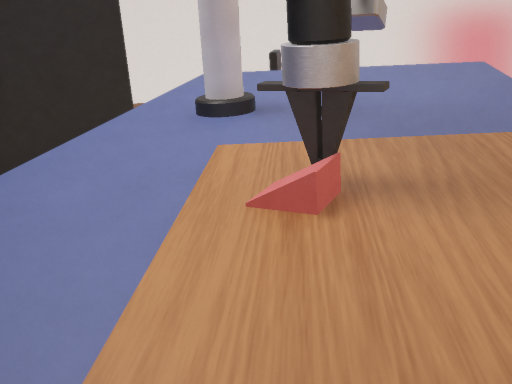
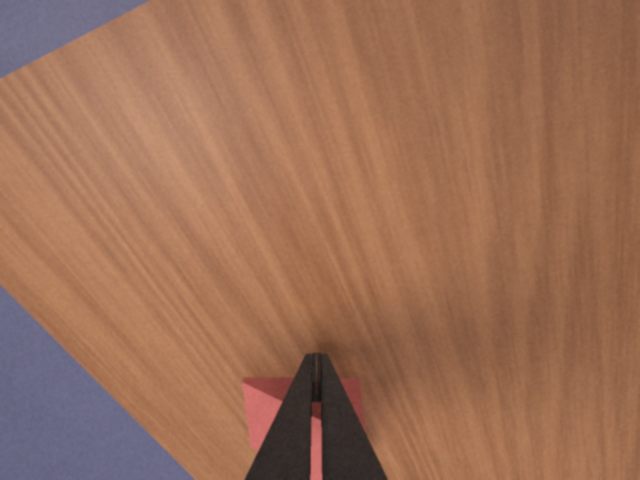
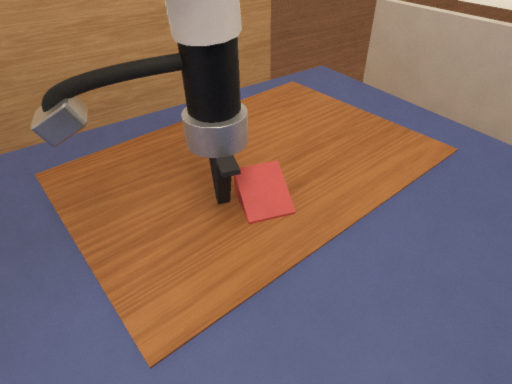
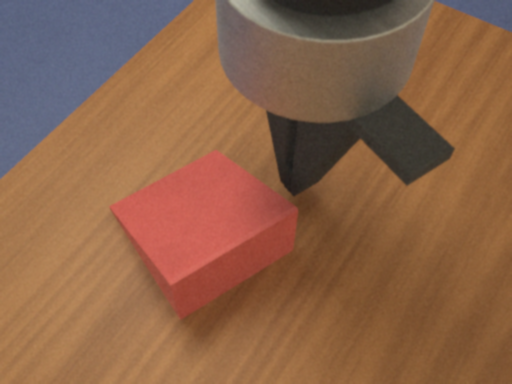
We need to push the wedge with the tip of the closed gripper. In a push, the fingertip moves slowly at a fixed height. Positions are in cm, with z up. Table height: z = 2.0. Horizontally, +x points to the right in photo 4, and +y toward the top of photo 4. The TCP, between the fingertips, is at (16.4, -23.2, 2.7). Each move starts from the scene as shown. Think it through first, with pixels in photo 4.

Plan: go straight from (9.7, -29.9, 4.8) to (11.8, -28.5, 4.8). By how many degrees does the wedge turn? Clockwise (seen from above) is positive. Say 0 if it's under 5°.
Center of mass: (208, 231)
Path: (116, 311) to (179, 274)
Looking along the push, its line passes 1.7 cm right of the center of mass.
Pushing on the right turns it counterclockwise.
Answer: -9

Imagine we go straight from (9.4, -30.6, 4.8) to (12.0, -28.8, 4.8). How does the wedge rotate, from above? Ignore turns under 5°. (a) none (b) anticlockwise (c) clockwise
Center of mass: (208, 231)
Path: (103, 331) to (184, 282)
Looking along the push, its line passes 2.1 cm right of the center of mass.
Pushing on the right turns it counterclockwise.
Answer: b

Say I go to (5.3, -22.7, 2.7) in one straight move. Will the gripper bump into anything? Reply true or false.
Path of the gripper's tip: (299, 182) to (43, 171)
Height above the table: 0.7 cm to 0.7 cm
After 1.5 cm, a finger hits the wedge at (263, 183).
Answer: true

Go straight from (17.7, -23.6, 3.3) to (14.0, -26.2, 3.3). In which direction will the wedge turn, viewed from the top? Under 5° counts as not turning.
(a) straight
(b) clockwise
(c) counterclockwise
Center of mass: (208, 231)
Path: (332, 182) to (241, 236)
Looking along the push, its line passes 1.0 cm left of the center of mass.
Pushing on the left turns it clockwise.
Answer: b

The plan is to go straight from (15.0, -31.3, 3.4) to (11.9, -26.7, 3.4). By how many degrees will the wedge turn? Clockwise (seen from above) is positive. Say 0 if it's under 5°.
Center of mass: (208, 231)
Path: (268, 365) to (188, 246)
Looking along the push, its line passes 1.1 cm left of the center of mass.
Pushing on the left turns it clockwise.
Answer: 21

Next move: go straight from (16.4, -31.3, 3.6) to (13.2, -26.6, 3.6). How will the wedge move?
Center of mass: (208, 231)
Path: (309, 365) to (220, 243)
The line of the push goes through the center of mass.
That leaves almost no lever to turn it.
Answer: It slides along with almost no turn.
